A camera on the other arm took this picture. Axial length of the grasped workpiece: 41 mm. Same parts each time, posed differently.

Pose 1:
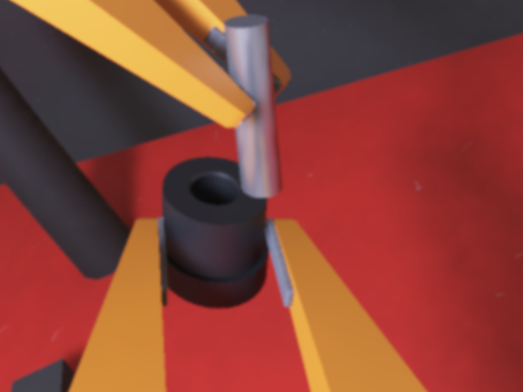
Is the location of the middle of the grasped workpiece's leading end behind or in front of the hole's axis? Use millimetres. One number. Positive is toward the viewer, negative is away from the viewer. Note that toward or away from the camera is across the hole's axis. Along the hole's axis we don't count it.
7.0

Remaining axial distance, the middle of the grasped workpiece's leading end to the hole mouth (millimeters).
7.8 mm

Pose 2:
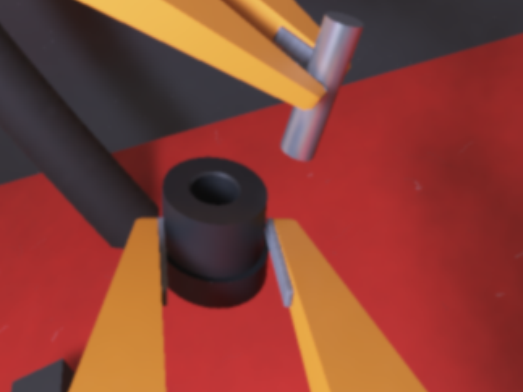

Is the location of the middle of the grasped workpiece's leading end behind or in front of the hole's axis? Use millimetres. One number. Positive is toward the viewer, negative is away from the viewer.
-20.8

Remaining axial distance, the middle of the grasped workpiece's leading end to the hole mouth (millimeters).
1.1 mm

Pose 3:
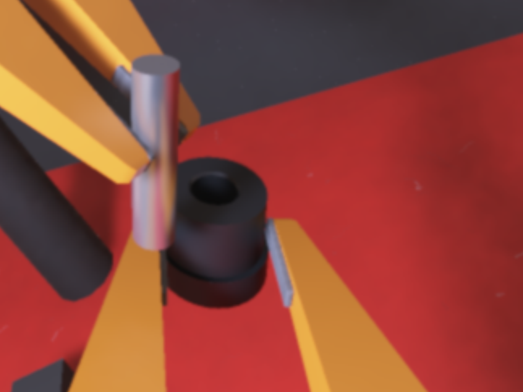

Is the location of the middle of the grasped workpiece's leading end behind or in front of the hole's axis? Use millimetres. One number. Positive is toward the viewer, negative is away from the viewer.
22.4

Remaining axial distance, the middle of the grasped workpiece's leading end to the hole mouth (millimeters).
4.2 mm

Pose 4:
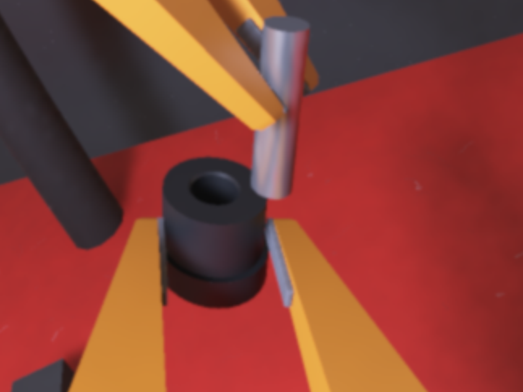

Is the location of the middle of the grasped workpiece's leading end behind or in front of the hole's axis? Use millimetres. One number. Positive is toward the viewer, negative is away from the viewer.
6.8

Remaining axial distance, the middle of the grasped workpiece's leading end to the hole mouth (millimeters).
8.2 mm

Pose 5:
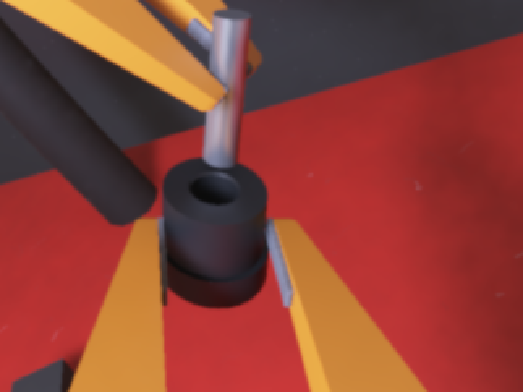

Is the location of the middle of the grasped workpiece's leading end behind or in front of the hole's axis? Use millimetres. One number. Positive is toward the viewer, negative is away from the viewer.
-9.2

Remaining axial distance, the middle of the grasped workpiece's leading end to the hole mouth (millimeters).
2.8 mm
